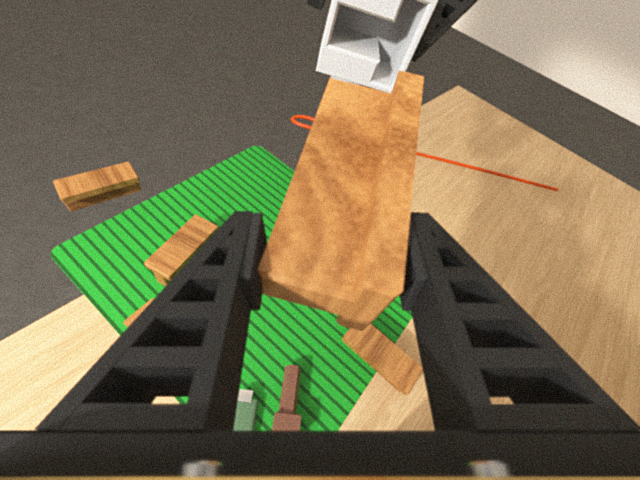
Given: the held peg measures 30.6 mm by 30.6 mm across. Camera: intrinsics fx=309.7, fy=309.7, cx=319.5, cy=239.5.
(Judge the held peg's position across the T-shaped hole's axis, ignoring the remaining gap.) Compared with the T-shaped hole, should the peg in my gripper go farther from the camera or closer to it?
It should go closer to the camera.

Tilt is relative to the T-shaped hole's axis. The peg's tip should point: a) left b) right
a

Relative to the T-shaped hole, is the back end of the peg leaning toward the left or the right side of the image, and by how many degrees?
Toward the left side, 9 degrees

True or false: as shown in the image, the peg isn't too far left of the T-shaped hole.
False

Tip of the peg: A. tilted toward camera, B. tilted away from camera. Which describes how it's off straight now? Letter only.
A

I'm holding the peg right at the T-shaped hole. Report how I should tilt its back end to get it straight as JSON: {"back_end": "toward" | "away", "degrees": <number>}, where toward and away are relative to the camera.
{"back_end": "toward", "degrees": 4}

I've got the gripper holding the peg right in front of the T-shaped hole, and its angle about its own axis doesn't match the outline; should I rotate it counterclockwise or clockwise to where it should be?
Rotate it 6° clockwise.

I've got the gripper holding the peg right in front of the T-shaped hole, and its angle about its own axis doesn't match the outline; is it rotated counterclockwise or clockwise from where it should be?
It's rotated 6° counterclockwise from where it should be.
